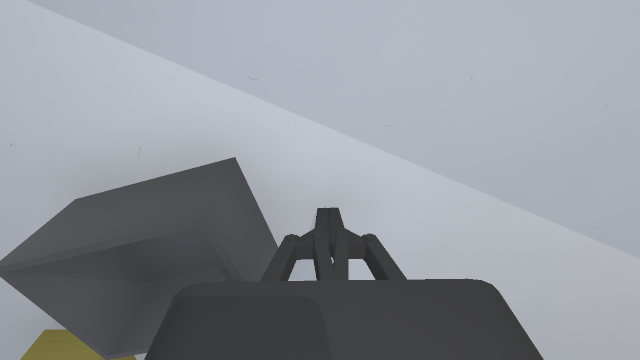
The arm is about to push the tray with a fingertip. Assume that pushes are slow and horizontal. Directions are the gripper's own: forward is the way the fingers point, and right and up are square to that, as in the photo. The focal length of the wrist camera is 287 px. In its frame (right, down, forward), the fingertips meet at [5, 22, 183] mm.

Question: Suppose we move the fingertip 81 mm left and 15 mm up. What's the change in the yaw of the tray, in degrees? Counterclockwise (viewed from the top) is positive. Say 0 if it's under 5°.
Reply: 35

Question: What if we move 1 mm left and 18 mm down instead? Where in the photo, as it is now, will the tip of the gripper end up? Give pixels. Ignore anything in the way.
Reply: [326, 236]
